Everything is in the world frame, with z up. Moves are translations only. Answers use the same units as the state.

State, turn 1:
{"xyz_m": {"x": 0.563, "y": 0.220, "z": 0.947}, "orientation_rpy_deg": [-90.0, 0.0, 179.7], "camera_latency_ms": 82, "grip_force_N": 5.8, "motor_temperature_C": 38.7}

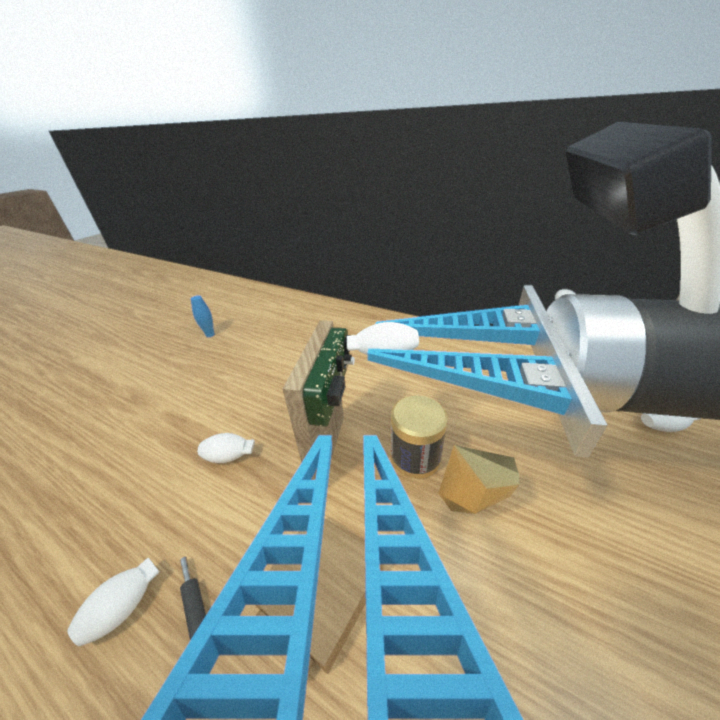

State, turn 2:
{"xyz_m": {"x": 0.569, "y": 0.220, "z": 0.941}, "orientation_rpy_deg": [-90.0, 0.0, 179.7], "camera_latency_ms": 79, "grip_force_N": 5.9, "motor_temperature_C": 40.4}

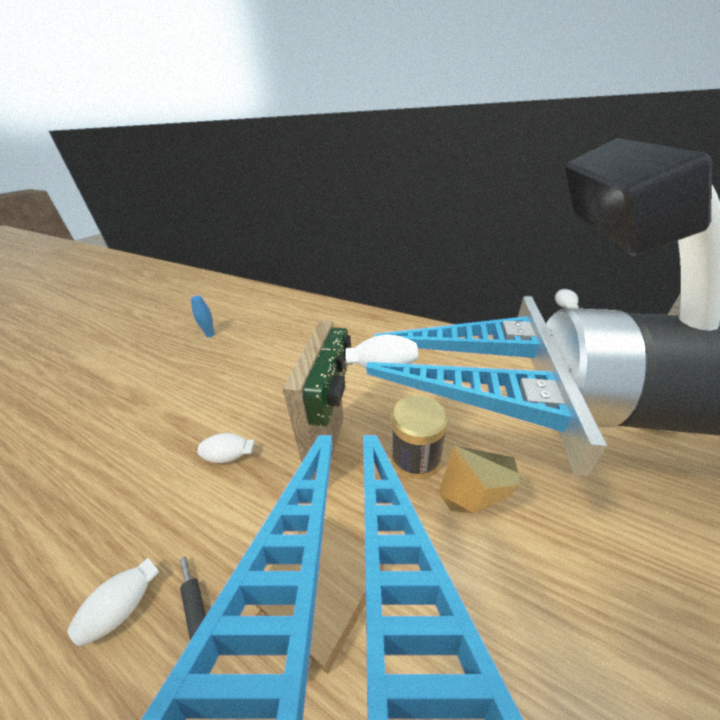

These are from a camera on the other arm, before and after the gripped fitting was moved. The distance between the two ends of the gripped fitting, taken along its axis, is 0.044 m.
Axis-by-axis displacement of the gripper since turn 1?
{"x": 0.006, "y": 0.000, "z": -0.006}
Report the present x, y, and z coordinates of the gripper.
{"x": 0.569, "y": 0.220, "z": 0.941}
